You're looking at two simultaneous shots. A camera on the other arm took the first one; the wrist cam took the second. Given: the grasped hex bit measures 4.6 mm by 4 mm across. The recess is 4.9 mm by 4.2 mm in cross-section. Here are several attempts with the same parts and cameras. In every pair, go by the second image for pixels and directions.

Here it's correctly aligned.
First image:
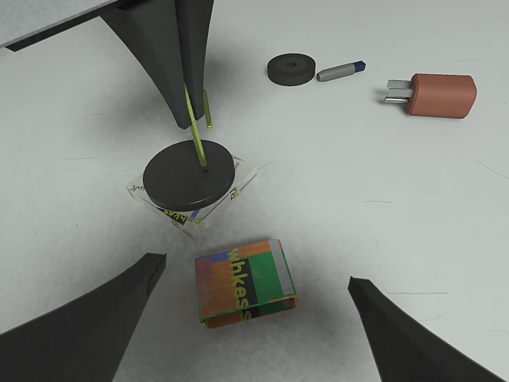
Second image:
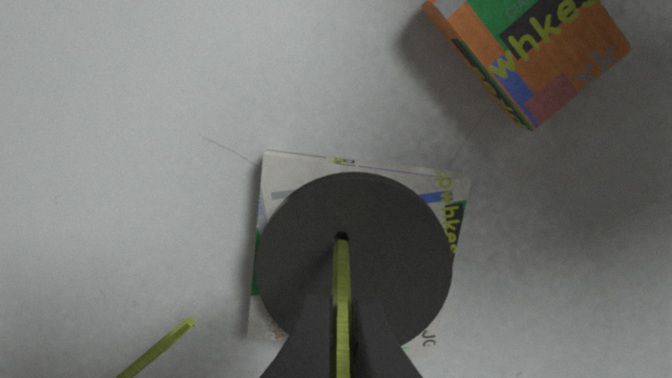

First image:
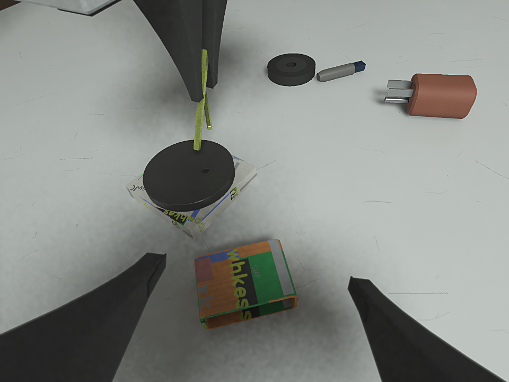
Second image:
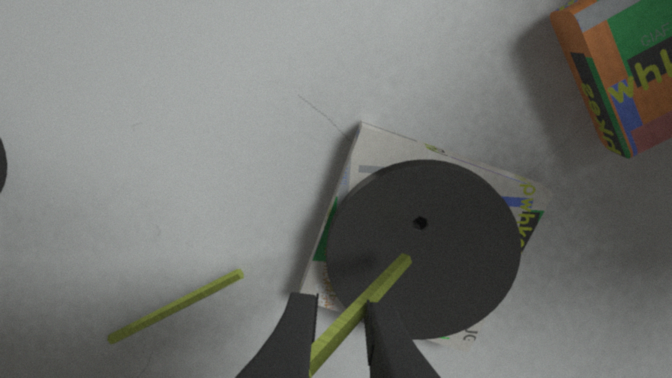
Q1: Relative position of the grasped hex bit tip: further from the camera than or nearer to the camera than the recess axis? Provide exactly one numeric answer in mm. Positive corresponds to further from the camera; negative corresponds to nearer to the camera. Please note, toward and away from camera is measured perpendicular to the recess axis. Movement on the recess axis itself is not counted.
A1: +4.0

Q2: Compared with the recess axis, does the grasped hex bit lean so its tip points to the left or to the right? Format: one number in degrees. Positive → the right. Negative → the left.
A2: +20

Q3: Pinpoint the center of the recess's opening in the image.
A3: (420, 224)

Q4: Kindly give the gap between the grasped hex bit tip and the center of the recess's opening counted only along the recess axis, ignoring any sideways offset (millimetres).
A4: 12.5 mm

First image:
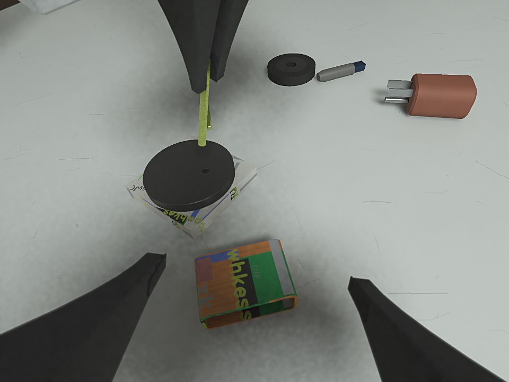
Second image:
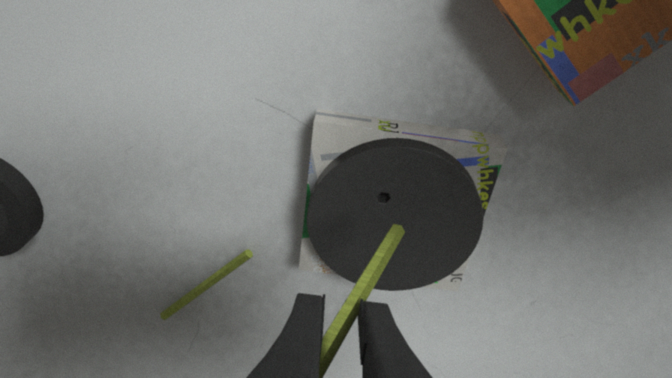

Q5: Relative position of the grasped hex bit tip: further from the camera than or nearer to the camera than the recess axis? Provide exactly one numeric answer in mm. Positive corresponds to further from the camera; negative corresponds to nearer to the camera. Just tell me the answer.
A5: -6.2

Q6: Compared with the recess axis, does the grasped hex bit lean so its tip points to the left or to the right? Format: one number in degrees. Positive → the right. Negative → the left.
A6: +20

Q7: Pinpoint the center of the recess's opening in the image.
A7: (383, 198)

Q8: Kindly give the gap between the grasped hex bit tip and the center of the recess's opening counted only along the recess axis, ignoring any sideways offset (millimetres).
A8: 27.4 mm

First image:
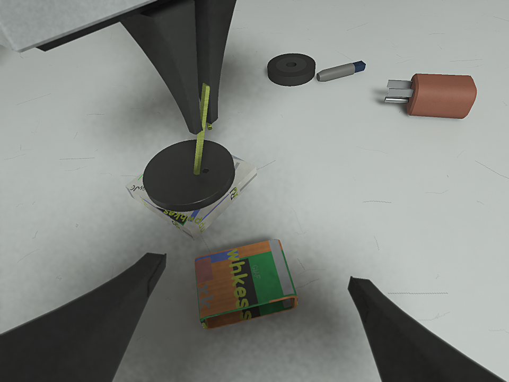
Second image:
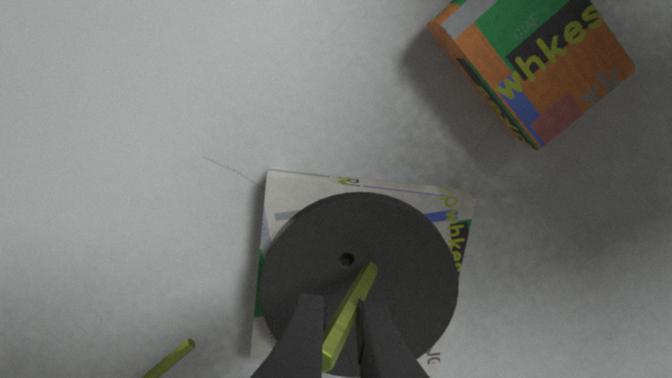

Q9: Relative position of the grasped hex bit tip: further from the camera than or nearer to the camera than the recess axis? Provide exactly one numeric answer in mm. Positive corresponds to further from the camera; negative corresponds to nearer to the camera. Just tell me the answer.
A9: +2.4

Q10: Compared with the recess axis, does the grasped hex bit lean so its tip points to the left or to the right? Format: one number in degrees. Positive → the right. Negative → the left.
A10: +12

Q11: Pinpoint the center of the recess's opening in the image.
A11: (346, 260)

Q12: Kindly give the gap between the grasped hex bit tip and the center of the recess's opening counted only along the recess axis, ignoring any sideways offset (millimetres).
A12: 3.4 mm
